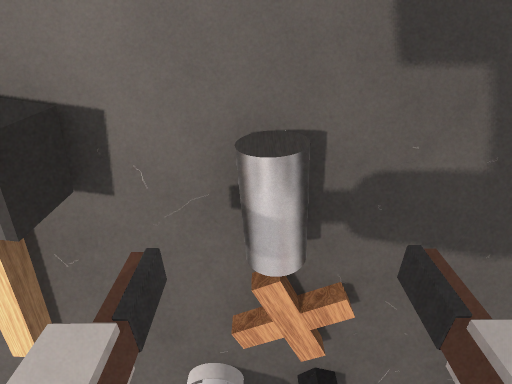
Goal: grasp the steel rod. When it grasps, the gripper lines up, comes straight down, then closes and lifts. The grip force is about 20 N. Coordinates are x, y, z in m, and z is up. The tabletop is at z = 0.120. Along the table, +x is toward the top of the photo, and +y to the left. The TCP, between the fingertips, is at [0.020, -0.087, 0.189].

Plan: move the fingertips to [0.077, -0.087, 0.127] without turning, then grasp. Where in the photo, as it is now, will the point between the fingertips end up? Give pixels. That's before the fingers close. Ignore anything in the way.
[278, 98]

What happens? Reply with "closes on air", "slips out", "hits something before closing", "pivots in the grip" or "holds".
closes on air
